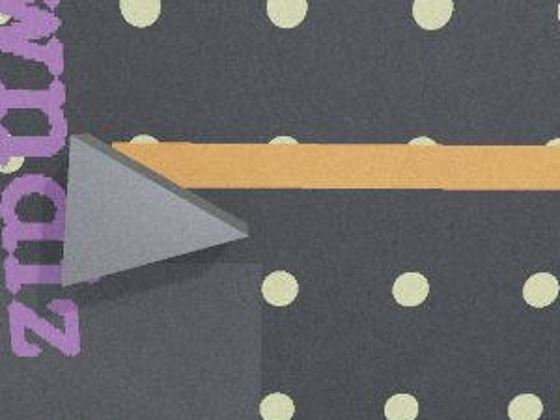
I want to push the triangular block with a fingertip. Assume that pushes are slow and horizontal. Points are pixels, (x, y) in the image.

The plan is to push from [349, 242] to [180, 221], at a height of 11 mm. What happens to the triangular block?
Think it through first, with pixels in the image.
In the image, it goes mostly left.
The center of mass is at [133, 215].
The push's line passes through the center of mass.
Pushing left, through the center of mass, slides it with almost no turn.
Answer: It slides along with almost no turn.
